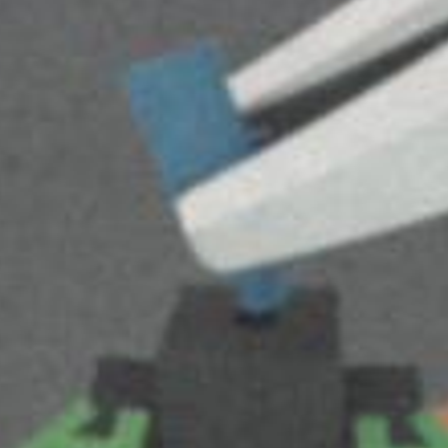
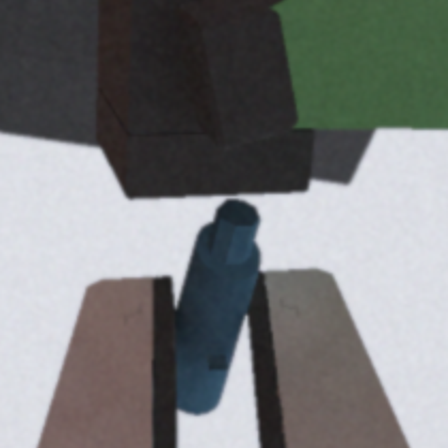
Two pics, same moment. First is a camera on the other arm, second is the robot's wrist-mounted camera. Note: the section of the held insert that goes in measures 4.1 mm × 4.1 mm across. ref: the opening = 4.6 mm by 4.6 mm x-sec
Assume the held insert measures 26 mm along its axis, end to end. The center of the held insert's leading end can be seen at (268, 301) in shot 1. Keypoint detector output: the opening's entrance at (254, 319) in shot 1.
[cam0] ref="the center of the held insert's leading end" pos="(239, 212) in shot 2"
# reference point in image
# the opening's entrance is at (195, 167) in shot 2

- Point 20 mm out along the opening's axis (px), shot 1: (251, 135)
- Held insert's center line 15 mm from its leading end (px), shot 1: (207, 162)
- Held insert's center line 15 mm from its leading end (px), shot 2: (208, 317)
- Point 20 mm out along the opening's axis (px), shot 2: (185, 353)
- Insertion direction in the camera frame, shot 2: [0.04, -0.95, -0.31]
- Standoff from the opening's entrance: 4.2 mm
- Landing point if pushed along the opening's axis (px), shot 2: (241, 171)
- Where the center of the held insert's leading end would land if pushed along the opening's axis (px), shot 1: (269, 338)

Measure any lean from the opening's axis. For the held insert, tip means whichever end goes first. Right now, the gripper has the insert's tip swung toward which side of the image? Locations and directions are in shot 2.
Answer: Right

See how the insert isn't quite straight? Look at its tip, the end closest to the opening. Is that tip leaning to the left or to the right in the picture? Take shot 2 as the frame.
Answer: Right

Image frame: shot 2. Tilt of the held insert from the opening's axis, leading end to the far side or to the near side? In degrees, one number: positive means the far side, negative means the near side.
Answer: -19

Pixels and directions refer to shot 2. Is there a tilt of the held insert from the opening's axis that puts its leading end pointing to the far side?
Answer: No

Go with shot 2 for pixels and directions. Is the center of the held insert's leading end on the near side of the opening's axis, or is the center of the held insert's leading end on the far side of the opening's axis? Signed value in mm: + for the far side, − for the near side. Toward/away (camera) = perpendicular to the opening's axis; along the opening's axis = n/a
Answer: -0.4

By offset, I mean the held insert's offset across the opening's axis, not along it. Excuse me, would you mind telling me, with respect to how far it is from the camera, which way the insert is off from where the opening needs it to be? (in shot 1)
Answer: Too near the camera

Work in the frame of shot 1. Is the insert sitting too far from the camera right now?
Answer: No
